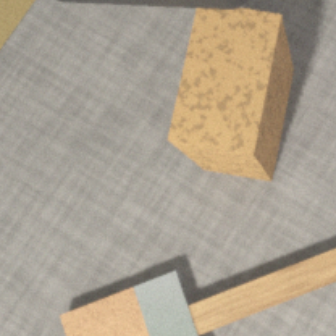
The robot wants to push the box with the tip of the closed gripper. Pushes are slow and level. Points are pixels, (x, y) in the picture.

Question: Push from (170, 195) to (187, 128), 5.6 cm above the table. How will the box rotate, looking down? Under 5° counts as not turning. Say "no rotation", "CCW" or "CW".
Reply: CW
